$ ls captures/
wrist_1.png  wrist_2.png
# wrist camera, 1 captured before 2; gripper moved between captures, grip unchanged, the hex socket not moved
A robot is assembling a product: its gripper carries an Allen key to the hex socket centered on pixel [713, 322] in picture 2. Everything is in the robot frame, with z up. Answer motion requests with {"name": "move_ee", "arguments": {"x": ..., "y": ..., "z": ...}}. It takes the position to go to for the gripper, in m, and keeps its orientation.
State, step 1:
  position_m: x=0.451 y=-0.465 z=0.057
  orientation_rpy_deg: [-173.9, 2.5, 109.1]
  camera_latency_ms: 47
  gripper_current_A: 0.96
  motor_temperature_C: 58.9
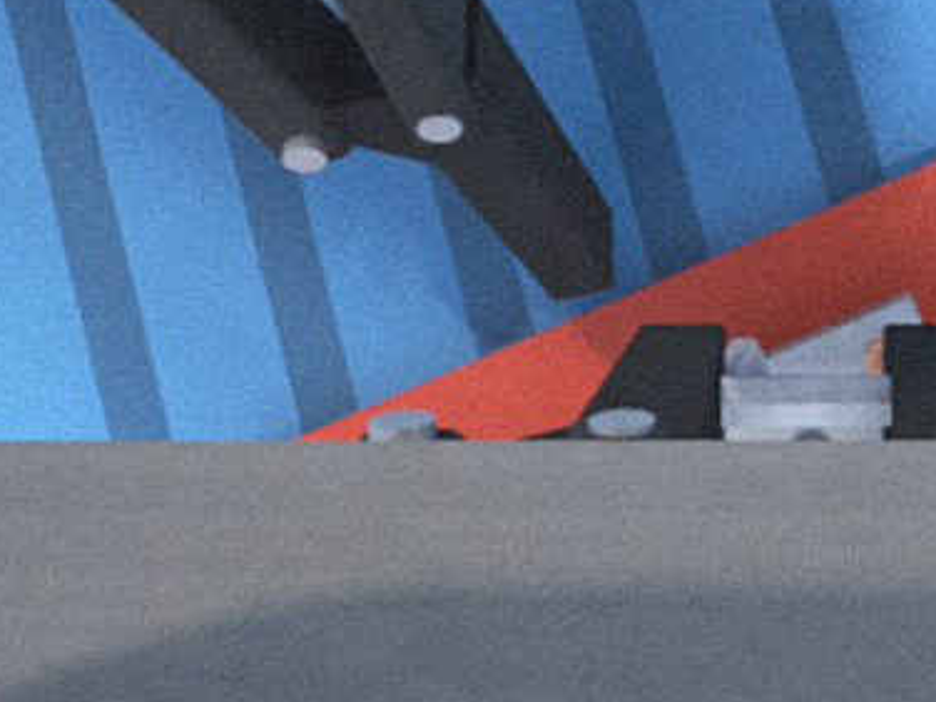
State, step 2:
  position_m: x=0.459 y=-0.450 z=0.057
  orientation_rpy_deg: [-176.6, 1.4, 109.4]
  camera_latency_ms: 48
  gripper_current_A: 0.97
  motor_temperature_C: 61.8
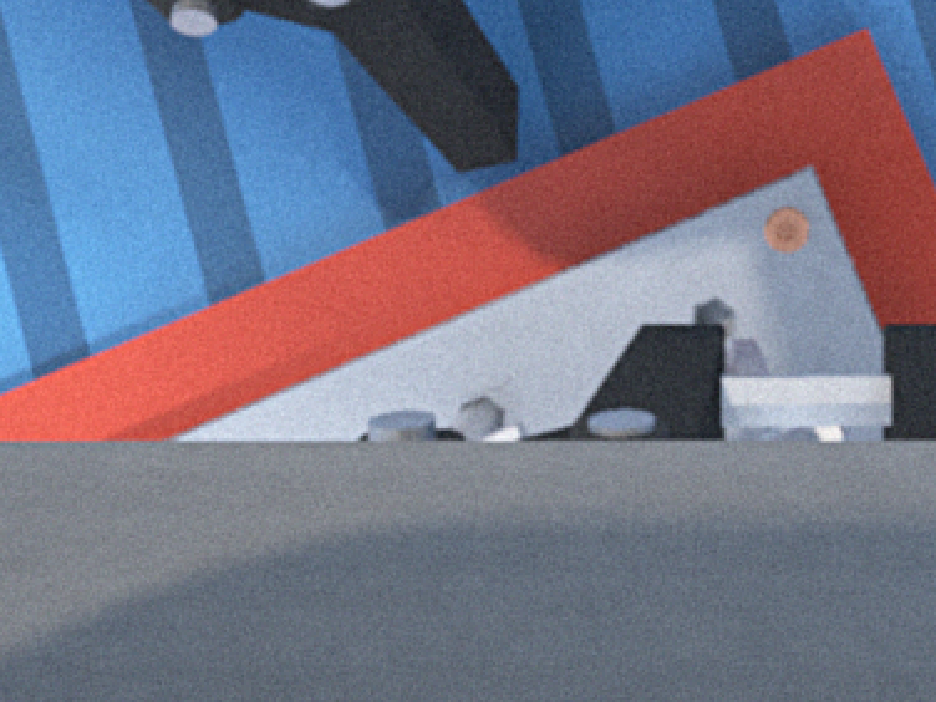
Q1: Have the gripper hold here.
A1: {"name": "move_ee", "arguments": {"x": 0.459, "y": -0.450, "z": 0.057}}

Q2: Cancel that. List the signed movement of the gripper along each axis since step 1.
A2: x=0.008 y=0.015 z=0.000
